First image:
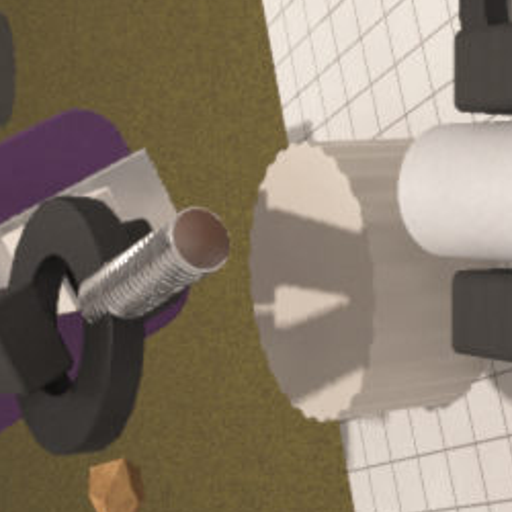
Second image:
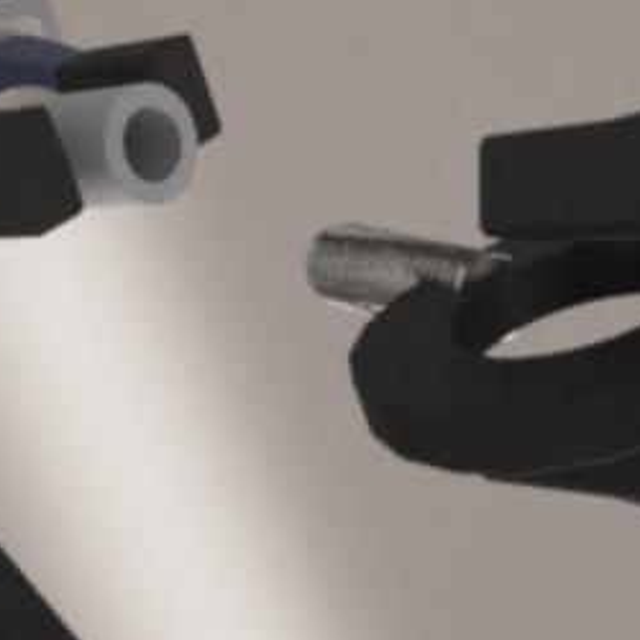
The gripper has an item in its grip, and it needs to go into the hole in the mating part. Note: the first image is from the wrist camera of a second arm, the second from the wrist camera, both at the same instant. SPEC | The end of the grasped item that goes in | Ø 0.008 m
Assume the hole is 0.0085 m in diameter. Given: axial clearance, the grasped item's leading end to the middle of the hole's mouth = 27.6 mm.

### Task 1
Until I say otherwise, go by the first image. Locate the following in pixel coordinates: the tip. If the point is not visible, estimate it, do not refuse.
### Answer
(201, 238)

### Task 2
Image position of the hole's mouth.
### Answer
(448, 189)

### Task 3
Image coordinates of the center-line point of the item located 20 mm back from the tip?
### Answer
(125, 288)

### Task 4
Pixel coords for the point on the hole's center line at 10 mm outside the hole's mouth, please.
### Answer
(382, 188)

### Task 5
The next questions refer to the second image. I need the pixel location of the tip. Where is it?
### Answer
(340, 262)

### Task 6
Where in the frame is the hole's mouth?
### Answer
(152, 144)

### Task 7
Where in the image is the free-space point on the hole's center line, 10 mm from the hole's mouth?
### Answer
(215, 138)

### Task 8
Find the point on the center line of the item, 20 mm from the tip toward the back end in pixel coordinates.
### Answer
(453, 291)

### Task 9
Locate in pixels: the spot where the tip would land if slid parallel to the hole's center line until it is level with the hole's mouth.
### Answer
(150, 264)

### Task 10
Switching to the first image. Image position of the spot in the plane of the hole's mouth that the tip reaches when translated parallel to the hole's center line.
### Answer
(357, 252)

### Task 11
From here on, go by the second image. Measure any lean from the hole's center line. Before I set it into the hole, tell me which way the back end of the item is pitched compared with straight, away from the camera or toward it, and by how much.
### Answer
Toward the camera by 20°

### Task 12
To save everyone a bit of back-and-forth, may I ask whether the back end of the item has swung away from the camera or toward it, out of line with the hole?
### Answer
Toward

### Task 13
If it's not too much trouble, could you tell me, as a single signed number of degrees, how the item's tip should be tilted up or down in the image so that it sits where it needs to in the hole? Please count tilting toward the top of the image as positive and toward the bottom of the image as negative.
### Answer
-6°

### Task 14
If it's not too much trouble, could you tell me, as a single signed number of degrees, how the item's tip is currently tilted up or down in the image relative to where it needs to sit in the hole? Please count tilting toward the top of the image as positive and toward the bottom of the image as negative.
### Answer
+6°

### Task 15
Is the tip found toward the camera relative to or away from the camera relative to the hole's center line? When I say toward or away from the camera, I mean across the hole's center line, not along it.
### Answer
toward

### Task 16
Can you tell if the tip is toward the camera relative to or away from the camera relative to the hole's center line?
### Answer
toward

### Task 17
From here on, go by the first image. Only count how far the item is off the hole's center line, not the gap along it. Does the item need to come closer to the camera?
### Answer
No.

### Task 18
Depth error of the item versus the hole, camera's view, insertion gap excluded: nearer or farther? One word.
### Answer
nearer
